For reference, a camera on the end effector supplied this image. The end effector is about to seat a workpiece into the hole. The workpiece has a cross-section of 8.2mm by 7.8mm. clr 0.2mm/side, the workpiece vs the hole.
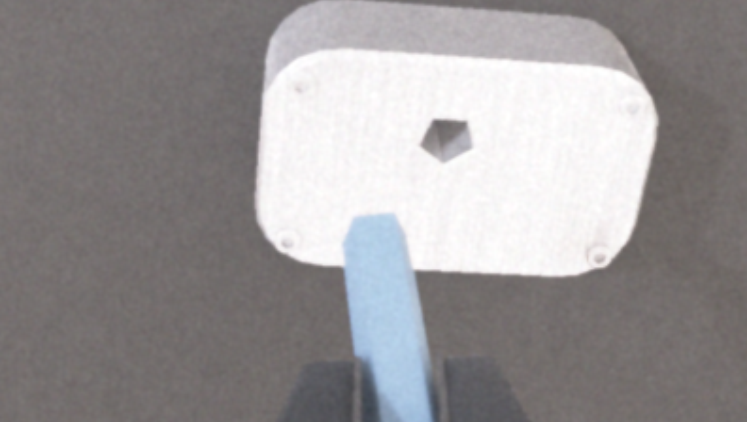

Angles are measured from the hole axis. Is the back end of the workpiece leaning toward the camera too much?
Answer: No

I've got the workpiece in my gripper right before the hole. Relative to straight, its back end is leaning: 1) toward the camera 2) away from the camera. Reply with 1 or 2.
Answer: 2

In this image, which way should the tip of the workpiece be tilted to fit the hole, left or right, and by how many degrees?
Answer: Right, 2 degrees

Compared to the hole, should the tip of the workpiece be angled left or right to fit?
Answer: Right.

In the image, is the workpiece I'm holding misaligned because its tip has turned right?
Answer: No

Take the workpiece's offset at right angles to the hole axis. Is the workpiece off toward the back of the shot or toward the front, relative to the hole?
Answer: Toward the front

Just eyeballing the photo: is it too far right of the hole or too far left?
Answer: It's too far left.

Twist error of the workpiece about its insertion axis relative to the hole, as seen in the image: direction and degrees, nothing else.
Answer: counterclockwise 8°

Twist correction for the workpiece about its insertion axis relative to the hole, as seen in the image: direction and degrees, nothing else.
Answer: clockwise 8°
